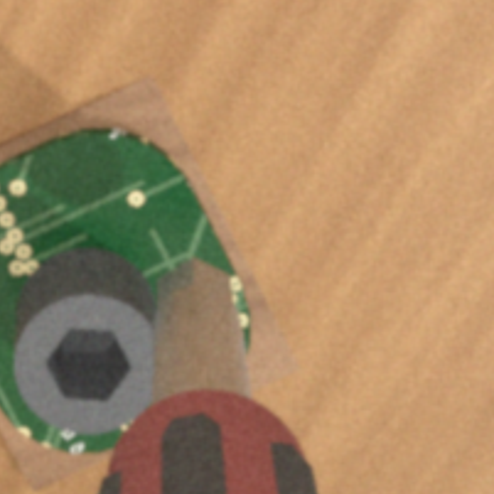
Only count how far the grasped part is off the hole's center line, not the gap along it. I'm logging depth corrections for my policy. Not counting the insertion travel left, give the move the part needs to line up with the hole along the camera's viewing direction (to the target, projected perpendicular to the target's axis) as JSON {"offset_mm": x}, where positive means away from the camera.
{"offset_mm": 7}
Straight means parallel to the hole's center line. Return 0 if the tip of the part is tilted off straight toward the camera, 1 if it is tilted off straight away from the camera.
1
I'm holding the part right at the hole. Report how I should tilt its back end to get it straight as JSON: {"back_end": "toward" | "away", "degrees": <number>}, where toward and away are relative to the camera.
{"back_end": "away", "degrees": 8}
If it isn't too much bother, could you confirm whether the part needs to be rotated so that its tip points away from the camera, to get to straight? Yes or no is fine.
No
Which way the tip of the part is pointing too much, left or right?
It points too much to the right.
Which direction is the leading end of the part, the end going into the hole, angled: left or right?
right
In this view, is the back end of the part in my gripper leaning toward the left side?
Yes
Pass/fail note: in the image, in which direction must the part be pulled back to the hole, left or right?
Left
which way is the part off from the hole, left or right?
right
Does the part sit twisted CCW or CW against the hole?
It sits twisted 22° CW.
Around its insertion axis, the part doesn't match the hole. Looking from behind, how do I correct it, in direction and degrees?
Counter-clockwise by 22°
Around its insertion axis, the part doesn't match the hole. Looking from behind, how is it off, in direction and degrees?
Clockwise by 22°
